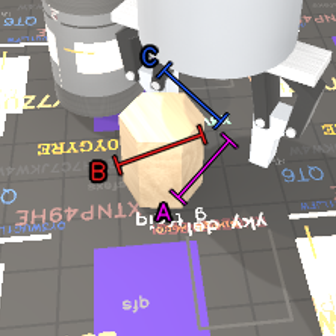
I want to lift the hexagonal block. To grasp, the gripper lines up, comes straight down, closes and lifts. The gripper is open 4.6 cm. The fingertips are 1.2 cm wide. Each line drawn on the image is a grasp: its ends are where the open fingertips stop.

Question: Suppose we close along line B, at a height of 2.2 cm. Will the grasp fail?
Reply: No.
